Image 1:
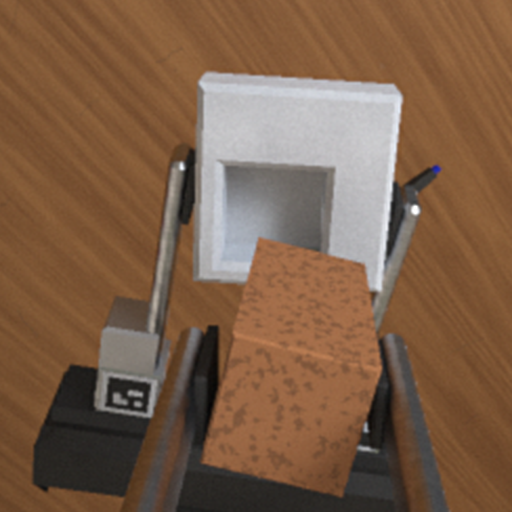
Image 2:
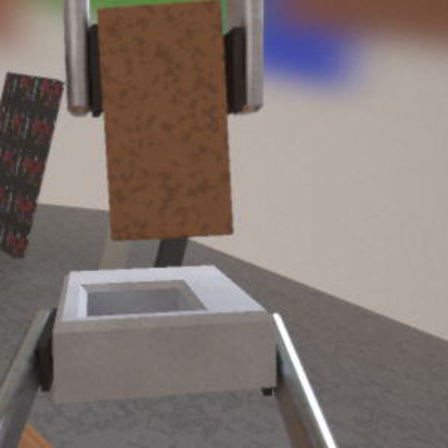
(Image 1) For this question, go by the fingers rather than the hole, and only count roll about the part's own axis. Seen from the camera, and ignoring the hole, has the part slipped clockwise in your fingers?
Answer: Yes
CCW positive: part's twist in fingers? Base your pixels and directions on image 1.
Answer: -12°
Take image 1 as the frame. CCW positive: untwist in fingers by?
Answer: +12°
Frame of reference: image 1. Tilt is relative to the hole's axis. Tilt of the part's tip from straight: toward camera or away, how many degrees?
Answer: Away, 3°
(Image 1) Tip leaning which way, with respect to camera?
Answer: Away from the camera.
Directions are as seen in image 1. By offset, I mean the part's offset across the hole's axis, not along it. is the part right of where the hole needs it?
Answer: yes
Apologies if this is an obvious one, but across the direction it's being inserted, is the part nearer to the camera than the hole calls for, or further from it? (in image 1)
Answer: further
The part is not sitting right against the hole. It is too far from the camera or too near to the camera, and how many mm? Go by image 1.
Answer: Too far from the camera, by 11.5 mm.
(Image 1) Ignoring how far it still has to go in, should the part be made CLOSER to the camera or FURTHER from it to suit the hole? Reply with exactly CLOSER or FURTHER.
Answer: CLOSER
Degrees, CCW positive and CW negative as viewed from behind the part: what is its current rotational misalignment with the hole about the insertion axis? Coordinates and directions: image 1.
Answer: -10°
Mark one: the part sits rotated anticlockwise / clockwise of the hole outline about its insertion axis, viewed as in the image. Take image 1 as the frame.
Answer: clockwise
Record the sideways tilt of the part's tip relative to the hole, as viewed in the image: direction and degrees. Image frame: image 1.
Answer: Right, 2°
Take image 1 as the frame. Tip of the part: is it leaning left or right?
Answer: Right.
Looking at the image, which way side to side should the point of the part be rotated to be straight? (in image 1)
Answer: Left
